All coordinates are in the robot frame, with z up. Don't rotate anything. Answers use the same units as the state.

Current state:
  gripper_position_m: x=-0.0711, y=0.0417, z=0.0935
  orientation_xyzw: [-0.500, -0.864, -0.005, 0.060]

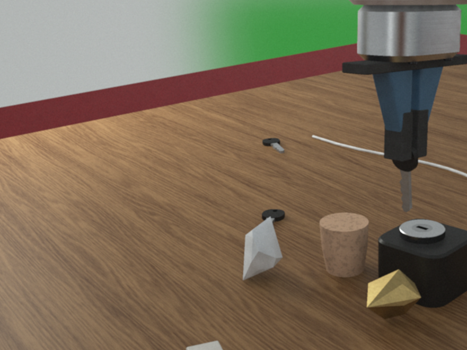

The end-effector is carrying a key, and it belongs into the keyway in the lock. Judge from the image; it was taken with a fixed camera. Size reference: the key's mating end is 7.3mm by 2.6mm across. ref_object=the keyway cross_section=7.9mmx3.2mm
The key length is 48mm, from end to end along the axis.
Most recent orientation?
[-0.500, -0.864, -0.005, 0.060]
